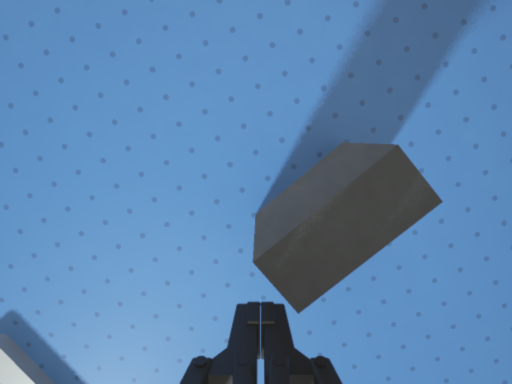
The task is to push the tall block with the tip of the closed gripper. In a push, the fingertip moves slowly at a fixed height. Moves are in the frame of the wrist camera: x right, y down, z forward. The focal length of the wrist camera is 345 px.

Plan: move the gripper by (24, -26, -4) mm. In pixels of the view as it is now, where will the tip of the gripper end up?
(313, 266)

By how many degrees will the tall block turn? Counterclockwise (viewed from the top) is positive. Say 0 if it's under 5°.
10
